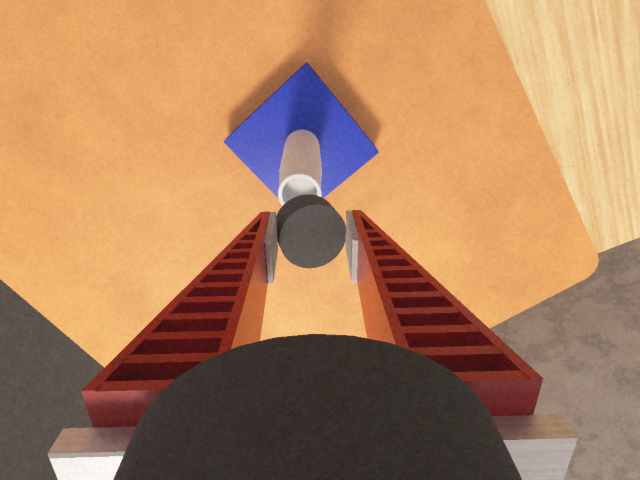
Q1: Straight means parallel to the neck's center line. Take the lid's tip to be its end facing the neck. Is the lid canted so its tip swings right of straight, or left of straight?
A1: Left

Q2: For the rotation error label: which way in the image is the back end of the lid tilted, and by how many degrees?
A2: Right, 14°

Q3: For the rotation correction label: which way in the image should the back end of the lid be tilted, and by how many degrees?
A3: Left, 14°

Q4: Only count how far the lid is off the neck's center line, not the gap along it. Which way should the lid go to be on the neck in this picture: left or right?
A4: left

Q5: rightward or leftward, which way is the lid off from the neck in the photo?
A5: rightward

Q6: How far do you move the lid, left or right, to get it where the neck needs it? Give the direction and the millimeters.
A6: 3 mm left
